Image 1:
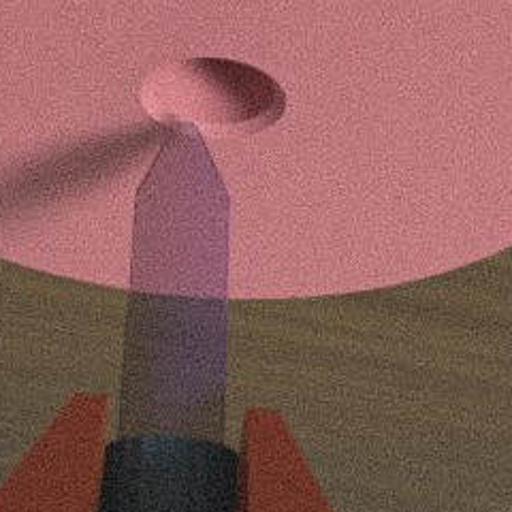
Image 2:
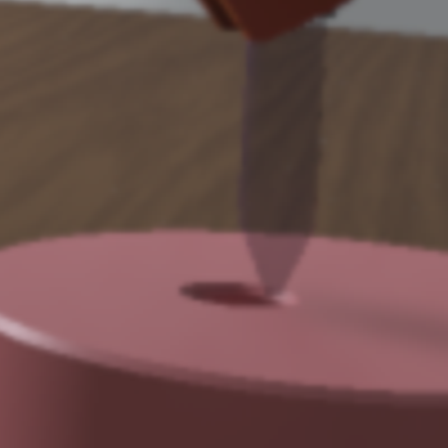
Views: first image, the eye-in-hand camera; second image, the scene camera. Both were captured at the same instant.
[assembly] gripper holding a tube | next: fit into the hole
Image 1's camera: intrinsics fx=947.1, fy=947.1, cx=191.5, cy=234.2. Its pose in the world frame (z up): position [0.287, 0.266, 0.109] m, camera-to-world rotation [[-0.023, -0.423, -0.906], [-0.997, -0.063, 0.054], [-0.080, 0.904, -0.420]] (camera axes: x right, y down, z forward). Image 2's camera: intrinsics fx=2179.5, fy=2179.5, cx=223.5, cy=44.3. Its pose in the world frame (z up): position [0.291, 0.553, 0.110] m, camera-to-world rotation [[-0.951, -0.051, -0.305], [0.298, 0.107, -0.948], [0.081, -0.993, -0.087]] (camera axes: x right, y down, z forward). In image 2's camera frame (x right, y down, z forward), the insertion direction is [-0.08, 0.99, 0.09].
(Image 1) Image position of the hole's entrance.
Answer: (213, 100)
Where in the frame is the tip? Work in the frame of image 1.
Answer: (186, 126)
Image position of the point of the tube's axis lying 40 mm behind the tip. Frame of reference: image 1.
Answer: (169, 468)
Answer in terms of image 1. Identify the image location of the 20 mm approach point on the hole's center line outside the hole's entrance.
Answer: (199, 261)
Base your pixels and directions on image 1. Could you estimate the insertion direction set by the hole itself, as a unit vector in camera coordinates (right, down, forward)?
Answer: [0.08, -0.90, 0.42]
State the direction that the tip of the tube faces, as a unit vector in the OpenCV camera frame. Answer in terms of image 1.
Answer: [0.04, -0.90, 0.44]
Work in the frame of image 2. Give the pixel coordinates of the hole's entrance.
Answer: (238, 294)
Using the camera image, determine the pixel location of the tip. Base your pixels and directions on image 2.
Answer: (273, 291)
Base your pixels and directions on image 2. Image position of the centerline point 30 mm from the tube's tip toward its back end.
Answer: (284, 75)
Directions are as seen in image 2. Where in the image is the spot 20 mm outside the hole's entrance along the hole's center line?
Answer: (250, 152)
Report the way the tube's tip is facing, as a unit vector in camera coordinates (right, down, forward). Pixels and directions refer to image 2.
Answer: [-0.05, 1.00, 0.05]
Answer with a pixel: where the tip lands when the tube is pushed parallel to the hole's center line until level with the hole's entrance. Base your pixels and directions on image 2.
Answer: (272, 299)
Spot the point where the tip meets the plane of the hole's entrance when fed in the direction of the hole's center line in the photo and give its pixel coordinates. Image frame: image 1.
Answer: (187, 118)
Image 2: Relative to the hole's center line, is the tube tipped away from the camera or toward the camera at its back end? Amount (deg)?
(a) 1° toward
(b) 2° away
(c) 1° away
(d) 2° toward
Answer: b
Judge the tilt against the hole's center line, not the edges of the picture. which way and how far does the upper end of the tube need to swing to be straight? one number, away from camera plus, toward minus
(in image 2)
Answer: -2°
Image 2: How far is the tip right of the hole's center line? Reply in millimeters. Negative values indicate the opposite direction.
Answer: +4.8
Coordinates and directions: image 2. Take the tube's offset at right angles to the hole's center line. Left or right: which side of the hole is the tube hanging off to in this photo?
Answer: right
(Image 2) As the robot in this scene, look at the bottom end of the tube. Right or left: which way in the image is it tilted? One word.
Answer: right
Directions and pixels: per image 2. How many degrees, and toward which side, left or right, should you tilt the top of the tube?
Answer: 2 degrees, right
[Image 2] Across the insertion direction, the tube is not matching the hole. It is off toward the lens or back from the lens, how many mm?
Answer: Toward the lens, 1.6 mm.
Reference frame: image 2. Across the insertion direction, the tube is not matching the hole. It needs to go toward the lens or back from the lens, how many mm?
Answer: Back from the lens, 1.6 mm.
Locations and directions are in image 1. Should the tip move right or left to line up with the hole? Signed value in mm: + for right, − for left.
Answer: +2.8
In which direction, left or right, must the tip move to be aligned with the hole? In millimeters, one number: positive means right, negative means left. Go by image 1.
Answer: +2.8
